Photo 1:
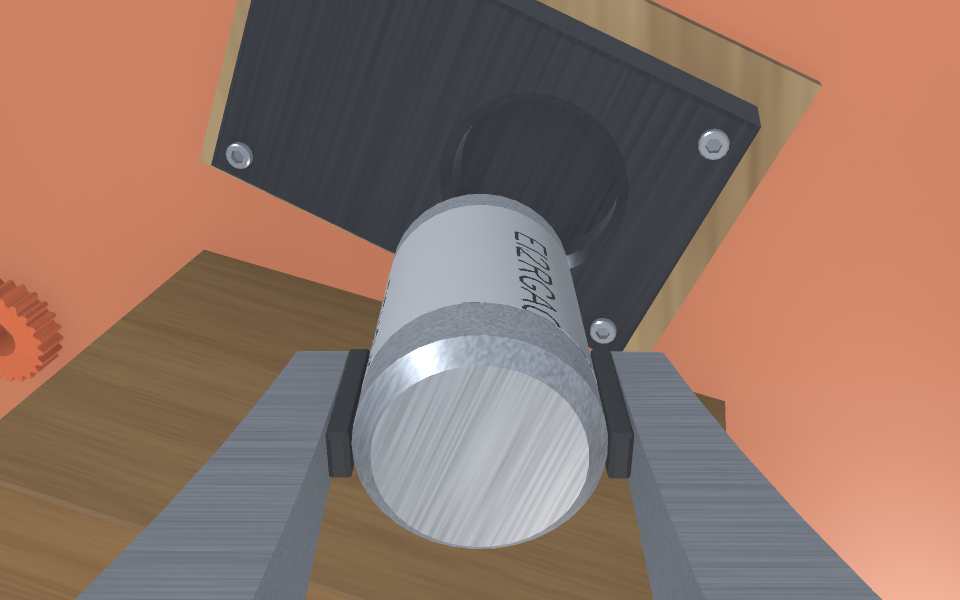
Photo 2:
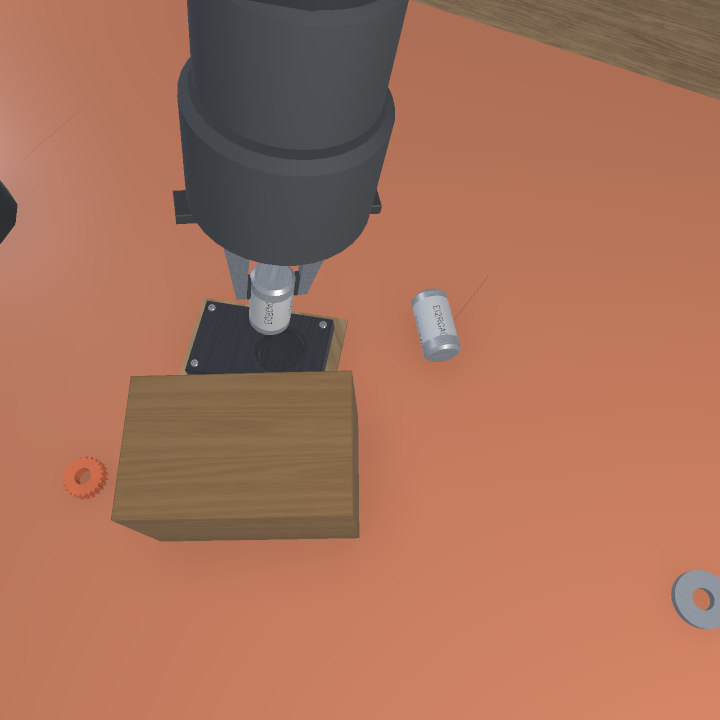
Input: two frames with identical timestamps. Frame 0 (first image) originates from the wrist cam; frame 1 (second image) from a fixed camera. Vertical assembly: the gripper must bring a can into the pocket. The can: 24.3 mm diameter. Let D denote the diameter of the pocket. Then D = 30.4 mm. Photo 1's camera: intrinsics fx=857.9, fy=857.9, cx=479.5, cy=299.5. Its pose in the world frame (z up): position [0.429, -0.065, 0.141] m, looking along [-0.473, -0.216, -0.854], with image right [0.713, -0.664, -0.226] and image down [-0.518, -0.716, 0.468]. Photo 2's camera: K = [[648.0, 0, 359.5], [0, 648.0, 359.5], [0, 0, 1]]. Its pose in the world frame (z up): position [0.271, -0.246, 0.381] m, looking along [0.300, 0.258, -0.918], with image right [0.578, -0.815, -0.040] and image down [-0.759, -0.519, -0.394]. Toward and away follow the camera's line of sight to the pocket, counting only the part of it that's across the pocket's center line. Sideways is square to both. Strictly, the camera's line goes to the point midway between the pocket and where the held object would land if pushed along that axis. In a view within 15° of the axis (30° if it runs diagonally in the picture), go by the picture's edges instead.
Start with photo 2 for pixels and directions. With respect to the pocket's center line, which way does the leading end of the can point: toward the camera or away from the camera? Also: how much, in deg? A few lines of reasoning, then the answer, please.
Leading end at (269, 319)
30 mm back along its center line: (272, 290)
If it were straight, that would be at (260, 295)
The difference has a component of 1.2 px away from the camera
At about 1.55 px/mm, that's 1.2 / 1.55 = 0.8 mm
Its back end leans asin(0.8 / 30) = 2° that way, so its leading end points toward the camera
Final answer: 2 degrees toward
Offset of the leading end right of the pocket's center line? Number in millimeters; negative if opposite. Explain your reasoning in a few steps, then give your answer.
Leading end at (269, 319), pocket at (280, 348)
Gap along the axis ≈ 38.6 mm
Pushed straight in, it lands at (279, 346)
Its miss has a component of 0.3 px left
Scale that way ≈ 1.54 px/mm
Offset = 0.3 / 1.54 = 0.2 mm
Final answer: -0.2
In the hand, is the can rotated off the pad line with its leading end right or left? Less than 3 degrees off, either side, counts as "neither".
neither
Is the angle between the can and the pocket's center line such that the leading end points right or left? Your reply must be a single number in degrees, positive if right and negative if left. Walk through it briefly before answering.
Leading end at (269, 319)
30 mm back along its center line: (272, 290)
If it were straight, that would be at (260, 295)
The difference has a component of 12.5 px right
At about 1.8 px/mm, that's 12.5 / 1.8 = 6.9 mm
Its back end leans asin(6.9 / 30) = 13° that way, so its leading end points left
Final answer: -13
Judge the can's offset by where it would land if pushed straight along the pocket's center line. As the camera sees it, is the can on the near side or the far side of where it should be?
the far side
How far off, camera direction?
2.0 mm too far from the camera.
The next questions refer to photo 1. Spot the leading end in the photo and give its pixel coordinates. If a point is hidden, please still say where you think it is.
(480, 272)
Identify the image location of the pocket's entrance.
(531, 187)
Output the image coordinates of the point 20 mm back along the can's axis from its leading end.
(480, 339)
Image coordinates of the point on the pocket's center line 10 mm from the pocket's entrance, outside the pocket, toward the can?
(521, 208)
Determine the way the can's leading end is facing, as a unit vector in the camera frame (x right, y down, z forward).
[0.00, -0.42, 0.91]
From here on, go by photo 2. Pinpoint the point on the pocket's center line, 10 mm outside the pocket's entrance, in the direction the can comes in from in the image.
(278, 342)
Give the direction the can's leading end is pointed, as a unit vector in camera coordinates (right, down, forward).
[-0.17, 0.49, 0.86]
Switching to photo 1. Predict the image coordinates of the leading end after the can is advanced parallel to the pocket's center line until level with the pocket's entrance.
(529, 177)
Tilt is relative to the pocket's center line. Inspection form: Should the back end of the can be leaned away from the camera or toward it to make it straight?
The back end should be leaned 9° away from the camera.
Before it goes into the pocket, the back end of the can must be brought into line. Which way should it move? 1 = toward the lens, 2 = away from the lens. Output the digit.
2
